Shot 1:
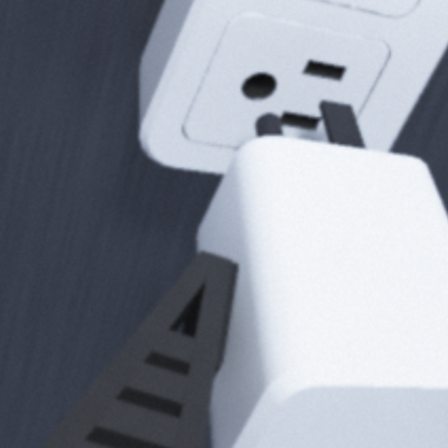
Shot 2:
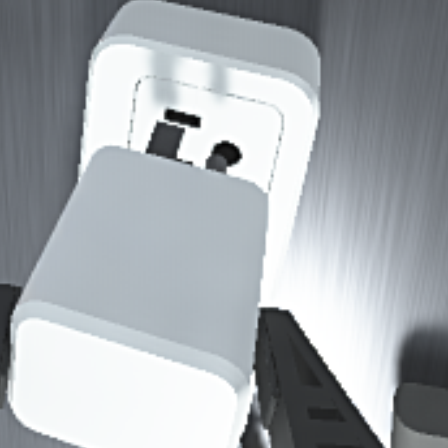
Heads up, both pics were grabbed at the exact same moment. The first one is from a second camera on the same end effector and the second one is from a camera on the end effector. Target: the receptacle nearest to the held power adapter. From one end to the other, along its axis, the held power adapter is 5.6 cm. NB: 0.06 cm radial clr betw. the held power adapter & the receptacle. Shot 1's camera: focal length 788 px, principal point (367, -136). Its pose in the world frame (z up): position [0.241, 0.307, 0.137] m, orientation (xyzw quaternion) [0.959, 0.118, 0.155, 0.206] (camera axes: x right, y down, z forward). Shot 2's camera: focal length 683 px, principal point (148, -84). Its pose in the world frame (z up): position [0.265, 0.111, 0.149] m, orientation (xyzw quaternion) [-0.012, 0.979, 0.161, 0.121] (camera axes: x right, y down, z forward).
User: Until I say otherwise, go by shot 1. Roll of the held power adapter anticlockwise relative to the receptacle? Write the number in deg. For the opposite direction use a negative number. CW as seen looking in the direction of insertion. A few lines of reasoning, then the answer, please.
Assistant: Across its tip, its midline runs from (255, 119) to (335, 132)
Matched to the receptacle, that would run from (255, 119) to (335, 132)
So it's rolled about 0°
Answer: 0
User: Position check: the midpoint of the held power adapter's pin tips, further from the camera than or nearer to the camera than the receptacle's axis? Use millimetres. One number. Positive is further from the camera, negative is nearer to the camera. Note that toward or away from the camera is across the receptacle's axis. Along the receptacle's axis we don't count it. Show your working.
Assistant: Shot 1: tip at (296, 125), receptacle at (287, 91)
Shot 2: tip at (190, 155), receptacle at (200, 147)
Let g be the gap along the axis, d the offset away from shot 1's camera, and s the offset to the right in shot 1
s ≈ 0.1 mm
In shot 1 it looks 6.3 mm out along the axis: 0.68 g + 0.73 d = 6.3
In shot 2 it looks 2.3 mm out along the axis: 0.62 g - 0.63 d + 0.47 s = 2.3
Solving: g = 6.4 mm, d = 2.7 mm
Answer: 2.7
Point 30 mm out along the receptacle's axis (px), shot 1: (318, 221)
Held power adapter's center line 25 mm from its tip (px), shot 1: (323, 239)
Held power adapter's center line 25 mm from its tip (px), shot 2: (165, 242)
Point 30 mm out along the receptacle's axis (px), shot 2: (173, 248)
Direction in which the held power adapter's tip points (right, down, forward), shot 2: [0.24, -0.31, 0.92]
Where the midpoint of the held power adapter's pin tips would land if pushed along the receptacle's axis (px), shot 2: (195, 137)
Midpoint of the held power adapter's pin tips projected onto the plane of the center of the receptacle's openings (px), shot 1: (290, 102)
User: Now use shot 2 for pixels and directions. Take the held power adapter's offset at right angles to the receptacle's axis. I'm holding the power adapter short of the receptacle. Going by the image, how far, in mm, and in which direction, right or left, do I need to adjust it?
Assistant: 1.7 mm, right
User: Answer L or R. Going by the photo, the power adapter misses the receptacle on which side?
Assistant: L
